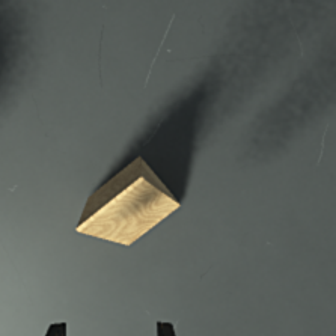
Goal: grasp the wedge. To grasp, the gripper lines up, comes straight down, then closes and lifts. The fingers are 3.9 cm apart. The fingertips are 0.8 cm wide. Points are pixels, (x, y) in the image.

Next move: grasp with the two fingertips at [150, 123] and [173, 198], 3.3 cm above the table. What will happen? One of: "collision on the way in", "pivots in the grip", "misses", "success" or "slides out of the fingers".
misses
